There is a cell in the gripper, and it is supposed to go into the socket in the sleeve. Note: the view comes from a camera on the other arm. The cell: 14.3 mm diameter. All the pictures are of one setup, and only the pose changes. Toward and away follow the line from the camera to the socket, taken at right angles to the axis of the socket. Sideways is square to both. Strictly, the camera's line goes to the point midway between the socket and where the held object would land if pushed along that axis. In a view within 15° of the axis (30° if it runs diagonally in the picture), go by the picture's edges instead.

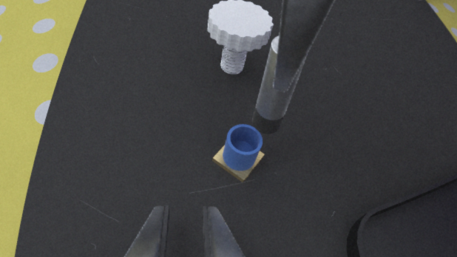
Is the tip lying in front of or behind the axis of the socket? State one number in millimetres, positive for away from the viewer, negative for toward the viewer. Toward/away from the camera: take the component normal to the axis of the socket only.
8.5

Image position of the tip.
[266, 122]

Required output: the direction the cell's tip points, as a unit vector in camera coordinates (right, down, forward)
[0.01, 0.53, 0.85]

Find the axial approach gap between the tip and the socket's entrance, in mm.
7.6 mm

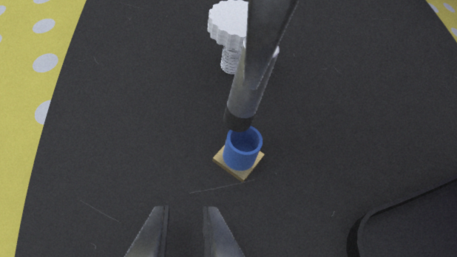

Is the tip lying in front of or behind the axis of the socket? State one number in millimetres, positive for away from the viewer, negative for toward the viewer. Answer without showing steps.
6.0

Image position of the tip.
[237, 120]

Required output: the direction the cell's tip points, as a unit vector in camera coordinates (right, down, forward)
[-0.06, 0.53, 0.85]

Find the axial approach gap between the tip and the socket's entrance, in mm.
4.6 mm

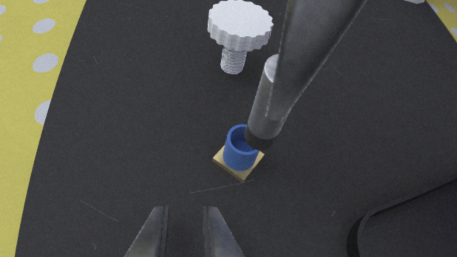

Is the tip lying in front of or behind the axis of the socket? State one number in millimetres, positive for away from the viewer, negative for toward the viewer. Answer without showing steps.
-4.9

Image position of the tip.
[259, 136]

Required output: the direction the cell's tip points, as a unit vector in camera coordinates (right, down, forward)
[0.03, 0.42, 0.91]

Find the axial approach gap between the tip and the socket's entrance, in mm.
13.1 mm

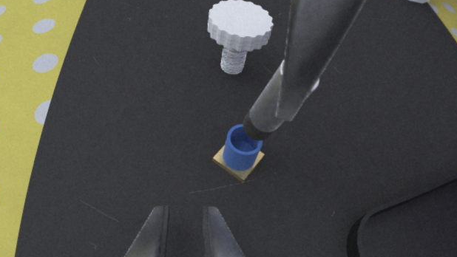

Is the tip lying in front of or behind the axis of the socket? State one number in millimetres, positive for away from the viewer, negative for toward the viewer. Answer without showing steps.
-0.3

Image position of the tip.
[257, 126]

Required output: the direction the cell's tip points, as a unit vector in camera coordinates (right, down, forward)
[-0.09, 0.31, 0.95]

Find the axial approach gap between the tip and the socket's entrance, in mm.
13.5 mm

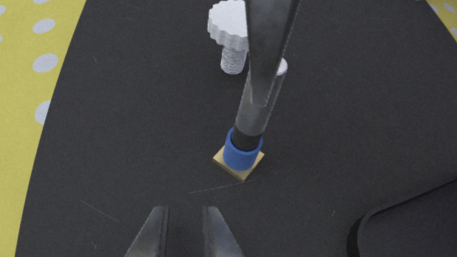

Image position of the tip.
[245, 138]

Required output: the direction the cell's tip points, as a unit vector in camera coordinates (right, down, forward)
[-0.05, 0.58, 0.81]

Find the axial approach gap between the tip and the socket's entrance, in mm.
0.5 mm

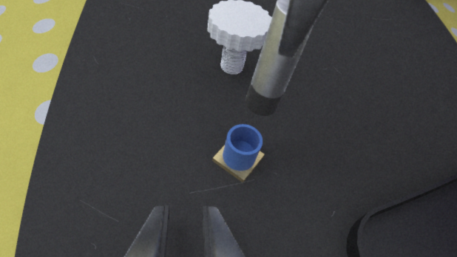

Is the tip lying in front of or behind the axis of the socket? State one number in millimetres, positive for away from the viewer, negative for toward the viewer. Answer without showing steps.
1.8

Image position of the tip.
[260, 103]

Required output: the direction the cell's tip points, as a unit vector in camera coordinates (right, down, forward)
[-0.08, 0.56, 0.83]

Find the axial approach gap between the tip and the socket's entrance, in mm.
26.8 mm
